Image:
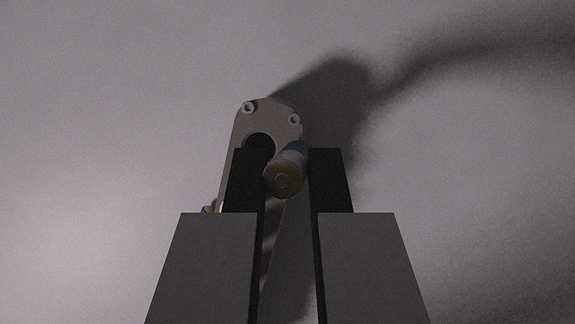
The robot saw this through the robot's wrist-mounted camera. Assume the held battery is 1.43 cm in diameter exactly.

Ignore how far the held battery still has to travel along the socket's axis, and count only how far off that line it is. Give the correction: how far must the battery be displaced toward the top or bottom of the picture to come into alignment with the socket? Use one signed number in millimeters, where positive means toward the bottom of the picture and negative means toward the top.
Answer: -1.8 mm
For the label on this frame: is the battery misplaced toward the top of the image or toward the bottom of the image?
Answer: Bottom
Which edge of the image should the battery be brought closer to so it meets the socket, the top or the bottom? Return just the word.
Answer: top
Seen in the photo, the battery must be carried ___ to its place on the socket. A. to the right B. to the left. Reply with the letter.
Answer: B
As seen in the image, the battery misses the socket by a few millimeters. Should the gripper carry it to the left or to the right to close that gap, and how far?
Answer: To the left, 19.2 mm
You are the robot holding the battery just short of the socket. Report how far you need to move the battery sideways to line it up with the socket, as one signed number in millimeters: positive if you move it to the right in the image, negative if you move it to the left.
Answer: -19.2 mm
